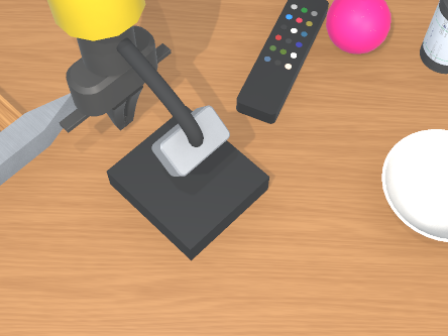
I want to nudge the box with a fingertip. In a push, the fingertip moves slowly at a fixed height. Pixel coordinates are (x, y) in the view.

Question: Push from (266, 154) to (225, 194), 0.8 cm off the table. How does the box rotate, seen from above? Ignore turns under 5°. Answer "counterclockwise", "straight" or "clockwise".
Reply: clockwise
